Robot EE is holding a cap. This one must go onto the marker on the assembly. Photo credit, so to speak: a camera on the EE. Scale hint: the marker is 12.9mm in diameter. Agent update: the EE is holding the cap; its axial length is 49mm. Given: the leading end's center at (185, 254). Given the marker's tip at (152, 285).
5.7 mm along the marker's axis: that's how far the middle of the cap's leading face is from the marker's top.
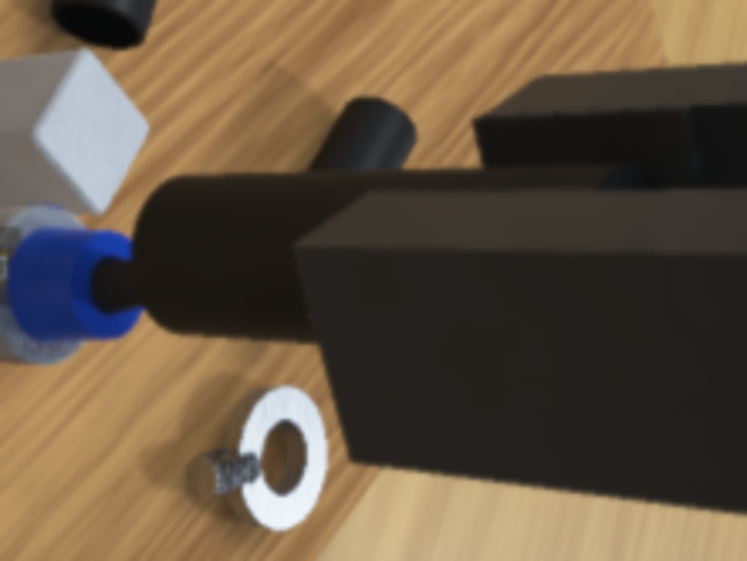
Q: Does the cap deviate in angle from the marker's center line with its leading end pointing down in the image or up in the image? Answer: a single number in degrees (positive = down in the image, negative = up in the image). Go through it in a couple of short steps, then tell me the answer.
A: Leading end at (185, 254)
10 mm back along its center line: (260, 256)
If it were straight, that would be at (263, 253)
The difference has a component of 2.8 px down in the image
At about 10.38 px/mm, that's 2.8 / 10.38 = 0.3 mm
Its rear end leans asin(0.3 / 10) = 2° that way, so its leading end points up in the image
Answer: -2
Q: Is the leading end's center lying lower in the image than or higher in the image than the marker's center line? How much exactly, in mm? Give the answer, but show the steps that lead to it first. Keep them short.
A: Leading end at (185, 254), marker at (152, 285)
Gap along the axis ≈ 5.7 mm
Pushed straight on, it lands at (143, 255)
Its miss has a component of 30.0 px up in the image
Scale that way ≈ 9.69 px/mm
Offset = 30.0 / 9.69 = 3.1 mm
Answer: higher, 3.1 mm
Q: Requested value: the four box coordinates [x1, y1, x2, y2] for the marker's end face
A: [139, 266, 165, 304]
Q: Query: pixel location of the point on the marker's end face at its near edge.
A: (139, 285)
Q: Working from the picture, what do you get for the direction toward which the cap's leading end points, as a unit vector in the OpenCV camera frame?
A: [-0.72, -0.02, 0.69]
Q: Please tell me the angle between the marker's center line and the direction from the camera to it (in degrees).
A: 48°
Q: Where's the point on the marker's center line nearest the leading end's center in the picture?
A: (194, 285)
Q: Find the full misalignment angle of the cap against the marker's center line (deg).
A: 3°
